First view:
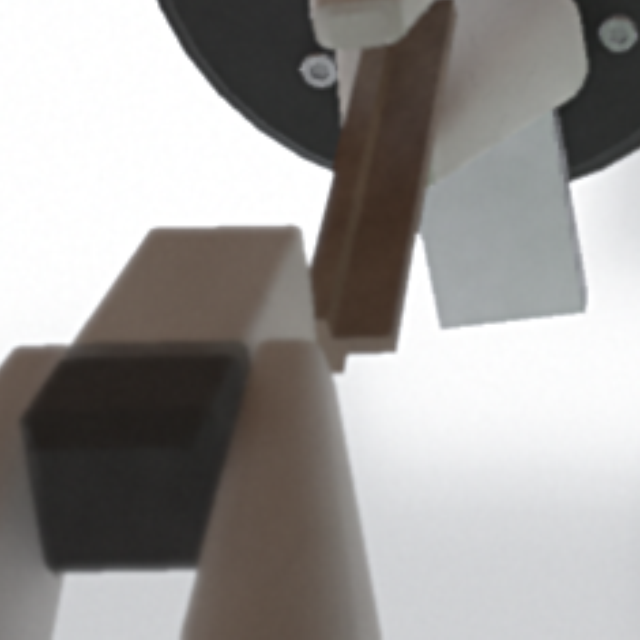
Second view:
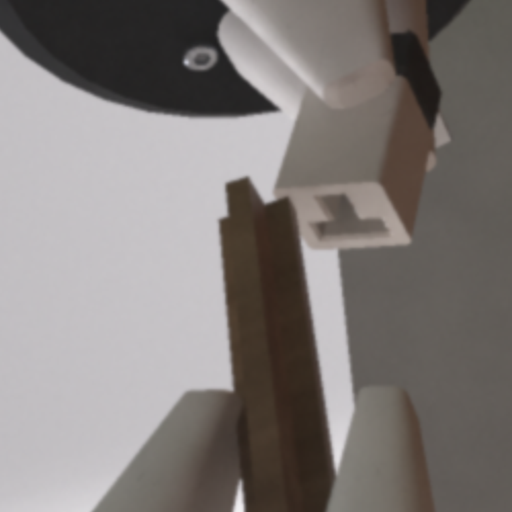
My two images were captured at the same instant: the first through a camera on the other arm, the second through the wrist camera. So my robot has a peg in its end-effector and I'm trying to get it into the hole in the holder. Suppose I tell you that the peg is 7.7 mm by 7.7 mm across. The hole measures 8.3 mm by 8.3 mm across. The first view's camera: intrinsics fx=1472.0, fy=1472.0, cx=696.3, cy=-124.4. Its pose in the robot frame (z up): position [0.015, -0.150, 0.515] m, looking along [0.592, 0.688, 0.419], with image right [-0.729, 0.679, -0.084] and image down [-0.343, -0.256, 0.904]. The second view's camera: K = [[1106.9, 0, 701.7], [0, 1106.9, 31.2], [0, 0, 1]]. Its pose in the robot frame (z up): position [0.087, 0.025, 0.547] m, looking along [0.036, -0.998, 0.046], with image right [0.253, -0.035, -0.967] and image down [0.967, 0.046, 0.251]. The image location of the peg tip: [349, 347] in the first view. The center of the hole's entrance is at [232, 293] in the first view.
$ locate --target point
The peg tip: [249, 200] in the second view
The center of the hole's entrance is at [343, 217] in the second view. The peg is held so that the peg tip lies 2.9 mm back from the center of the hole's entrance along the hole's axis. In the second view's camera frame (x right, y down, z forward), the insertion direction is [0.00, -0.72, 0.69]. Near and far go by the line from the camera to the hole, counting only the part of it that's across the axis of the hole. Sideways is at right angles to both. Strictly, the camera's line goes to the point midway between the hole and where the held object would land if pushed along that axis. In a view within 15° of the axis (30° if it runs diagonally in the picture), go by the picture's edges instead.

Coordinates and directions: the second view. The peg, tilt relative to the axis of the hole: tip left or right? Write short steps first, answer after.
Tip at [249, 200]
30 mm back along its center line: [277, 442]
If it were straight, that would be at [158, 471]
The difference has a component of 106.8 px right
At about 11.48 px/mm, that's 106.8 / 11.48 = 9.3 mm
Its tail end leans asin(9.3 / 30) = 18° that way, so its tip points left
=> left

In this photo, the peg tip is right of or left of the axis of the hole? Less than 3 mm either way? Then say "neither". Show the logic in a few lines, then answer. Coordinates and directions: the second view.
Tip at [249, 200], hole at [343, 217]
Gap along the axis ≈ 2.9 mm
Pushed straight in, it lands at [256, 179]
Its miss has a component of 94.3 px left
Scale that way ≈ 9.12 px/mm
Offset = 94.3 / 9.12 = 10.3 mm
=> left

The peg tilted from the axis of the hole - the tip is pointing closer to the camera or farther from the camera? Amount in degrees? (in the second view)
farther, 11°

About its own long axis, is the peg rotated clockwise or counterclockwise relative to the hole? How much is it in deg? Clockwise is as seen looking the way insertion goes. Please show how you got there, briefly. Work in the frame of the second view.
Across its tip, its midline runs from [214, 212] to [284, 189]
Matched to the hole, that would run from [214, 213] to [284, 188]
So it's rolled about 2° clockwise
=> clockwise, 2°

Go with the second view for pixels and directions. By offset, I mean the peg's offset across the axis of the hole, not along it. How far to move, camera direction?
3.7 mm away from the camera.

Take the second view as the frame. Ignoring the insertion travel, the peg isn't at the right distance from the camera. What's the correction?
Move it farther from the camera.
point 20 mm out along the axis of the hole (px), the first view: [294, 175]
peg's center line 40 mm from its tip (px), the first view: [417, 20]
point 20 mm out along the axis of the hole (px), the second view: [301, 377]
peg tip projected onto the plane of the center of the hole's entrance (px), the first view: [342, 367]
